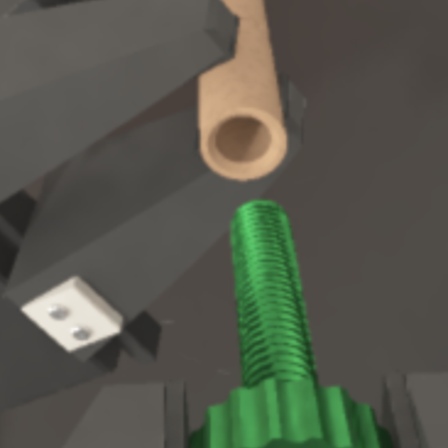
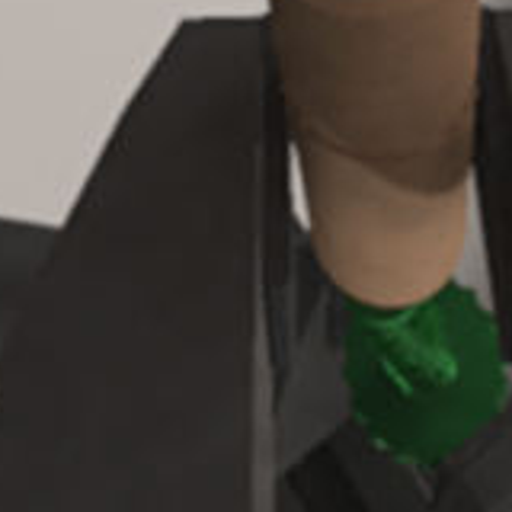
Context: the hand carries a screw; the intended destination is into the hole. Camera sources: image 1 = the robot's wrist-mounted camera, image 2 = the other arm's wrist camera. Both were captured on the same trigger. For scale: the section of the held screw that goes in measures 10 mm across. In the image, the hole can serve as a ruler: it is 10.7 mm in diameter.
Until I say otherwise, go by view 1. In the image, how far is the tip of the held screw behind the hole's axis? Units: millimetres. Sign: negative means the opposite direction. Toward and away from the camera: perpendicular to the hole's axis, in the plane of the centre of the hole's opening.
0.5
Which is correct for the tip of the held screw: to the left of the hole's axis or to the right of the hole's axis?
right
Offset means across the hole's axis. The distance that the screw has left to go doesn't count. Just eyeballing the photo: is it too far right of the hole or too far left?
It's too far right.
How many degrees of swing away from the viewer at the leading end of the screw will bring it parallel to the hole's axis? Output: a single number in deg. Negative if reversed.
-7
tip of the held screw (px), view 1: [260, 224]
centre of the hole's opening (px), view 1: [243, 144]
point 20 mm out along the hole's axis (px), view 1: [250, 212]
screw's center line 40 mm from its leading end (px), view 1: [281, 400]
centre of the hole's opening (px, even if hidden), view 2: [387, 215]
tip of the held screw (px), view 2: [380, 276]
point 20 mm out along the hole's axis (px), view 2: [391, 278]
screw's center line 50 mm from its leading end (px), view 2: [422, 360]
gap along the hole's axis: 22.6 mm
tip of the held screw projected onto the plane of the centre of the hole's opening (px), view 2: [374, 205]
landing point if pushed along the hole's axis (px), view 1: [251, 145]
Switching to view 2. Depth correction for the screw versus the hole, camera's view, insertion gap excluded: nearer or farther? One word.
nearer
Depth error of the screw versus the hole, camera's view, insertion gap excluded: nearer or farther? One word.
farther
